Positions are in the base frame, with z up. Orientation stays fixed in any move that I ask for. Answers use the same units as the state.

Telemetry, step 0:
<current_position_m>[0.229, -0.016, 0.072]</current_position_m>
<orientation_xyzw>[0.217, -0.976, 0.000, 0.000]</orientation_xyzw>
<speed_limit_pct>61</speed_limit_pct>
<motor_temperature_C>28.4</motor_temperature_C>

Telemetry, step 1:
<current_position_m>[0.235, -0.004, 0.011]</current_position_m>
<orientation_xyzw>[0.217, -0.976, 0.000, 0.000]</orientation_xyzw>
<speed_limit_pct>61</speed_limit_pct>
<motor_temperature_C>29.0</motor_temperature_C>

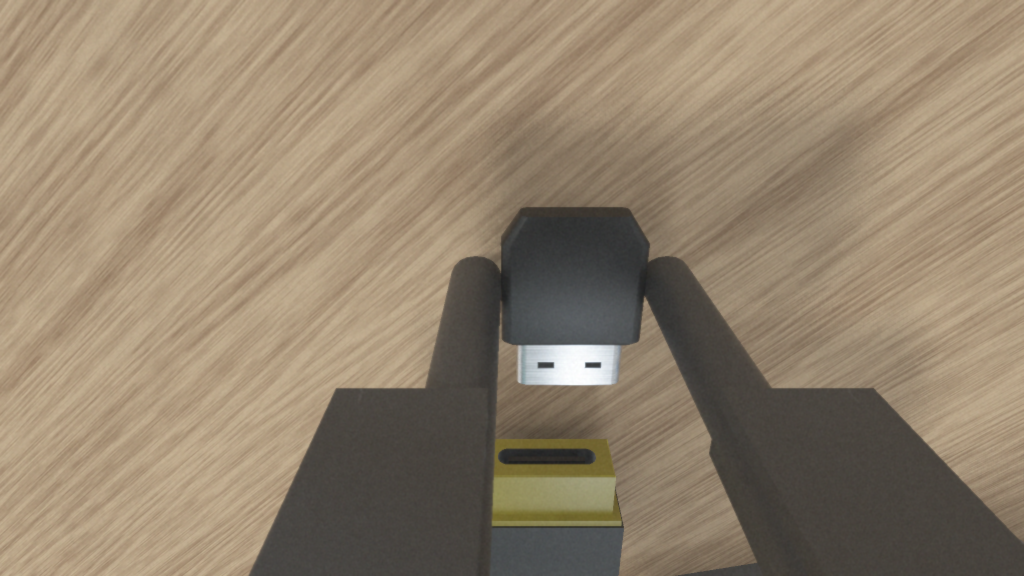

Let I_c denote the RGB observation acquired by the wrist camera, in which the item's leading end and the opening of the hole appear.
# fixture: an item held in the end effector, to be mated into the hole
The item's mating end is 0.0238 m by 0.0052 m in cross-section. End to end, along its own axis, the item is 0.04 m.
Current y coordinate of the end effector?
-0.004 m
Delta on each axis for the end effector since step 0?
[0.006, 0.012, -0.061]
